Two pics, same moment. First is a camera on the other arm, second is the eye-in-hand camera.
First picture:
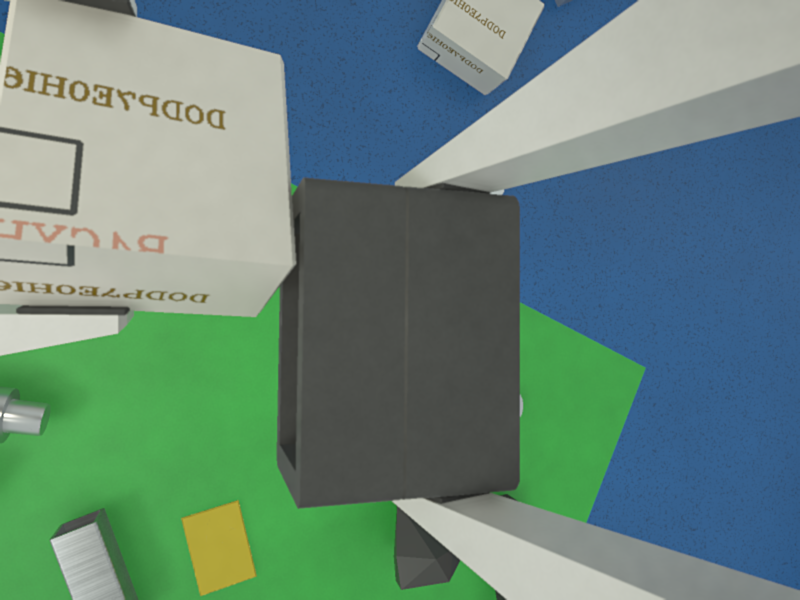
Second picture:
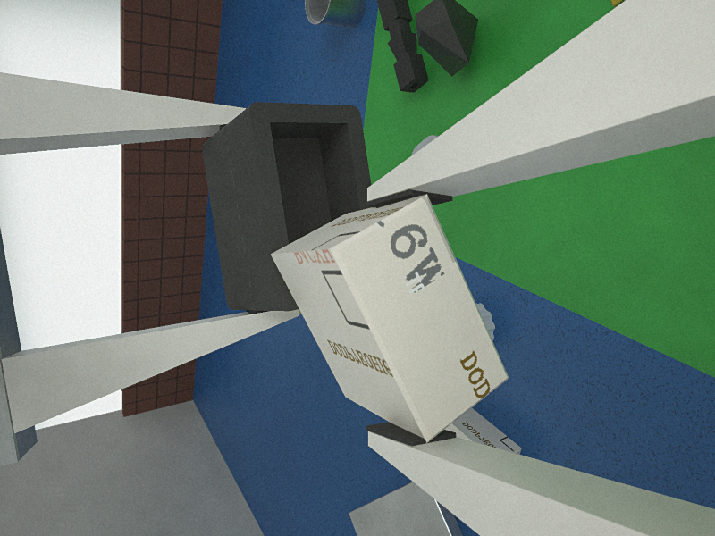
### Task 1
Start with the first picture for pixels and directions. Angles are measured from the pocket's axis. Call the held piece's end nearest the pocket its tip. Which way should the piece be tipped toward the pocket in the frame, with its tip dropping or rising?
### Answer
rising
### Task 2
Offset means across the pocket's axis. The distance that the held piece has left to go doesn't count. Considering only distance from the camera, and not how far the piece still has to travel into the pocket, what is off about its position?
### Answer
It is too far from the camera
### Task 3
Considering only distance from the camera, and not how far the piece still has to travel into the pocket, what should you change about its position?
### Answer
Move it closer to the camera
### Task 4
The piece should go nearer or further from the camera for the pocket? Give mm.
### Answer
Nearer, 2.9 mm.
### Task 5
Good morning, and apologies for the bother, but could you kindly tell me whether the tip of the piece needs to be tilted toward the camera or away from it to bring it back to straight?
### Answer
Toward
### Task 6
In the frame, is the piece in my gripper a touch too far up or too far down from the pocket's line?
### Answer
up
